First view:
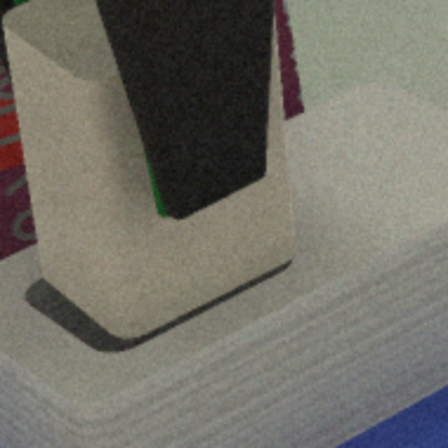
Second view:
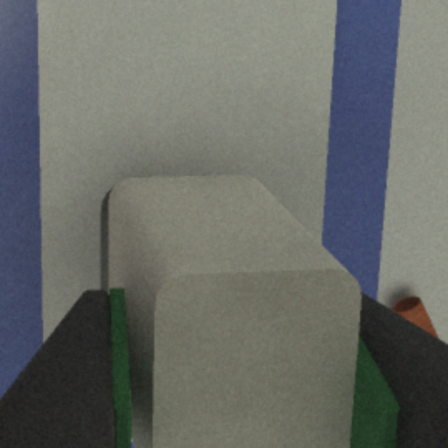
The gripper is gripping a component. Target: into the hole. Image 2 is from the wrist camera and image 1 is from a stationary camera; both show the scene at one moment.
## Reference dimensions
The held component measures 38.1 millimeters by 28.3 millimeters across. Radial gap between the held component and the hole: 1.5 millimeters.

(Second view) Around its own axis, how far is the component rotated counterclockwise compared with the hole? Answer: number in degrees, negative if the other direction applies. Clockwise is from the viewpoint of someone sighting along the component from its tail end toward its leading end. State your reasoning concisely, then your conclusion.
Across its leading end, its midline runs from [108, 279] to [260, 274]
Matched to the hole, that would run from [108, 279] to [260, 274]
So it's rolled about 0°
Answer: 0
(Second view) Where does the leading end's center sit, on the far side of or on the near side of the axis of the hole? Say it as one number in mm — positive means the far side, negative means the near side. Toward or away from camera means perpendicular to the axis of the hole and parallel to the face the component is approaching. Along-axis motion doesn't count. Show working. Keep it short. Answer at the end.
The second view: leading end at [185, 277], hole at [185, 287]
The first view: leading end at [168, 260], hole at [158, 276]
Let g be the gap along the axis, d the offset away from the second view's camera, and s the offset to the right in the second view
s ≈ 0.4 mm
In the second view it looks -1.9 mm out along the axis: 0.36 g + 0.93 d = -1.9
In the first view it looks 2.2 mm out along the axis: 0.85 g - 0.34 d - 0.39 s = 2.2
Solving: g = 1.7 mm, d = -2.7 mm
Answer: -2.7
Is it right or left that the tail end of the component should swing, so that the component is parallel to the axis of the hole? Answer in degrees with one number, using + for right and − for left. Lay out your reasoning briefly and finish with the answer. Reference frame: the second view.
Leading end at [185, 277]
50 mm back along its center line: [252, 397]
If it were straight, that would be at [212, 400]
The difference has a component of 38.8 px right
At about 7.22 px/mm, that's 38.8 / 7.22 = 5.4 mm
Its tail end leans asin(5.4 / 50) = 6° that way, so its leading end points left
Answer: -6
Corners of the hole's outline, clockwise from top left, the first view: [12, 292], [203, 198], [306, 259], [109, 360]
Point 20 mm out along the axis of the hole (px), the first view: [138, 176]
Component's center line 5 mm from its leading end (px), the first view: [166, 237]
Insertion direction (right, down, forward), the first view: [0.16, 0.83, 0.54]
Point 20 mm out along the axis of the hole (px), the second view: [194, 329]
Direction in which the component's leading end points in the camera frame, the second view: [-0.11, -0.29, 0.95]
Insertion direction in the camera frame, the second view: [0.00, -0.30, 0.96]
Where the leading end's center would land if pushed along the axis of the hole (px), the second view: [184, 273]
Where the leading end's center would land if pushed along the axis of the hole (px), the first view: [170, 269]
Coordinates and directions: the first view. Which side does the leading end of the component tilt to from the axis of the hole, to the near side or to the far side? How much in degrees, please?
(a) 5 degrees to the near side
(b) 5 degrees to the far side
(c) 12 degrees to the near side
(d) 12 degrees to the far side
b
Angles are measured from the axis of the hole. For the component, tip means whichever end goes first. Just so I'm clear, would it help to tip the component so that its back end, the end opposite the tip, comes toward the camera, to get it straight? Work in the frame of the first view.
No
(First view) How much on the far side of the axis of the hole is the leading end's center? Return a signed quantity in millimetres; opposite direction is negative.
+1.4
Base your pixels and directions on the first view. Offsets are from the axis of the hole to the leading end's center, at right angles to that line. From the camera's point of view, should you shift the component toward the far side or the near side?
The near side
